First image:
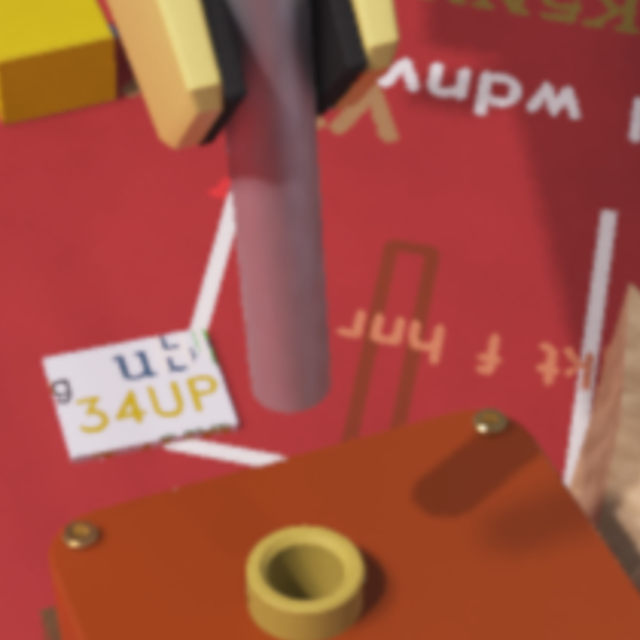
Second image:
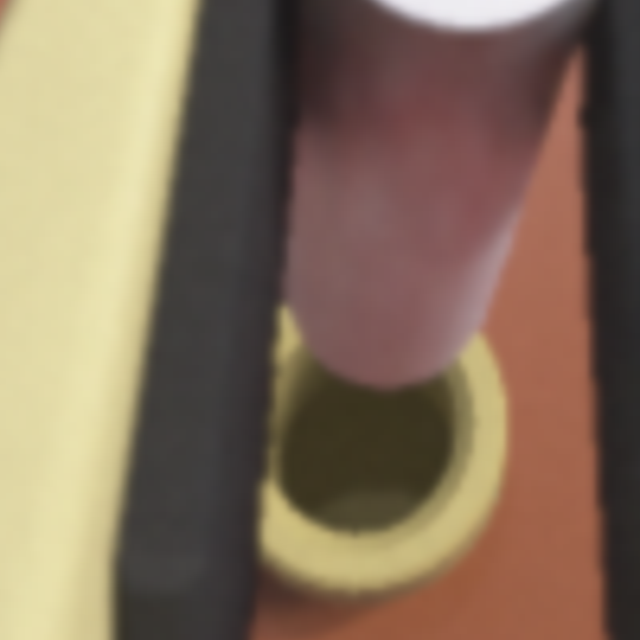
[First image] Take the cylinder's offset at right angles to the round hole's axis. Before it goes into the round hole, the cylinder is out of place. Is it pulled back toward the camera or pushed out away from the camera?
Pulled back

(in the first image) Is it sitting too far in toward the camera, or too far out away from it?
Too far in toward the camera

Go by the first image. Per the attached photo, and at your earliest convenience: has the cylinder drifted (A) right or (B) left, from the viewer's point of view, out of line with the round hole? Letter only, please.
B

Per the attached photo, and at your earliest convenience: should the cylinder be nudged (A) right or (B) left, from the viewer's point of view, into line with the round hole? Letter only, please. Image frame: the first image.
A

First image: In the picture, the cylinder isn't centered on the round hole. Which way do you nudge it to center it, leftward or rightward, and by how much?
Rightward, 1.9 mm

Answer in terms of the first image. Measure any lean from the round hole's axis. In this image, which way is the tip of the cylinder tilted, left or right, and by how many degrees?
Right, 4 degrees

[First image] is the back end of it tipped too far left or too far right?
left
